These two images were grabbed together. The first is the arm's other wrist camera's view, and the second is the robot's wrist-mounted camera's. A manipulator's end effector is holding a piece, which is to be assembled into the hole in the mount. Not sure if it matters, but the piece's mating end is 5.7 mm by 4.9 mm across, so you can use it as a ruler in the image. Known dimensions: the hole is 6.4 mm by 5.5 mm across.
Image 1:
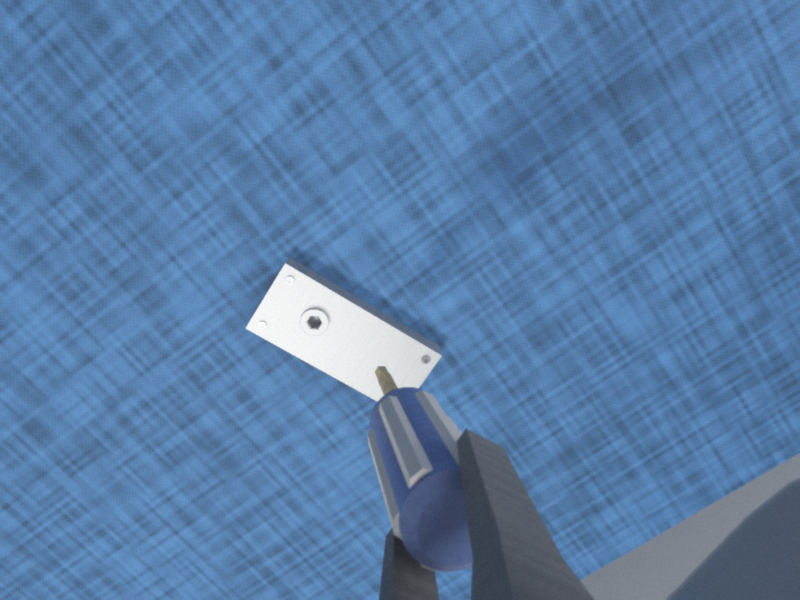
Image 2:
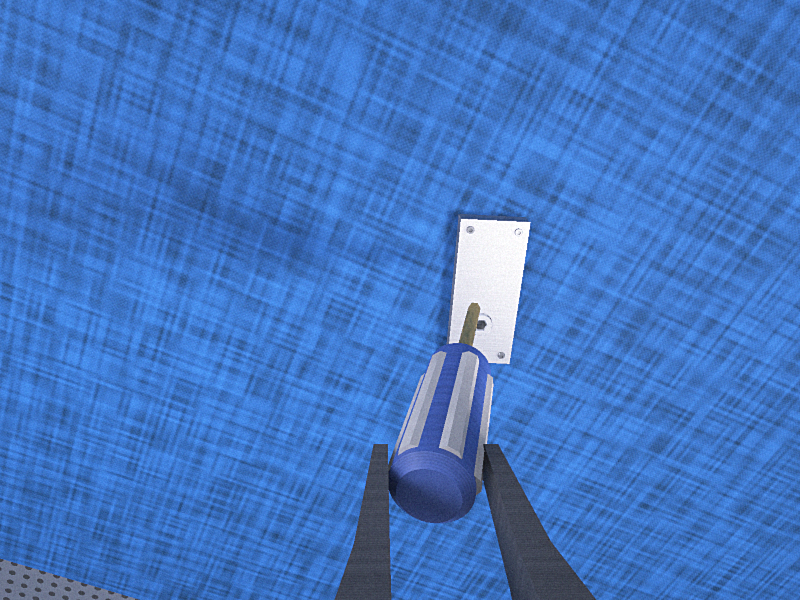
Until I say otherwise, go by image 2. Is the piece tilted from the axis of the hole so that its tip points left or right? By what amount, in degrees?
right, 11.5°

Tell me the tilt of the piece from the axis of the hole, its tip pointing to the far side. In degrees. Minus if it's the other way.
4.6

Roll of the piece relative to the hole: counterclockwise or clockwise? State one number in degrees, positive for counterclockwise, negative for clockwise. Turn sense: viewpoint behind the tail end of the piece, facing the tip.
1.6

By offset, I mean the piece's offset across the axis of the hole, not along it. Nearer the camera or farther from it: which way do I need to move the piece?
Farther from it.

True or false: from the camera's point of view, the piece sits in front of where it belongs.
True
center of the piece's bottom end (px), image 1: [381, 371]
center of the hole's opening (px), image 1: [314, 322]
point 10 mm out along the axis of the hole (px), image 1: [312, 330]
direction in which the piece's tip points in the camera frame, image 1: [-0.15, -0.14, 0.98]
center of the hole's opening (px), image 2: [480, 325]
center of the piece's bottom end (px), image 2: [474, 307]
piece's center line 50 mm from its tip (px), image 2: [462, 356]
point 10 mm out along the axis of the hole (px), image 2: [483, 333]
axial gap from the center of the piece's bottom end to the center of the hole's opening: 41.7 mm
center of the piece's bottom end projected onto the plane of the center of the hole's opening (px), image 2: [464, 277]
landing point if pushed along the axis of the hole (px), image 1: [380, 332]

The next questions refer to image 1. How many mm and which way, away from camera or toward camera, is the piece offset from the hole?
1.5 mm away from the camera.

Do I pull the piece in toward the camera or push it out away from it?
Pull it in toward the camera, 1.5 mm.
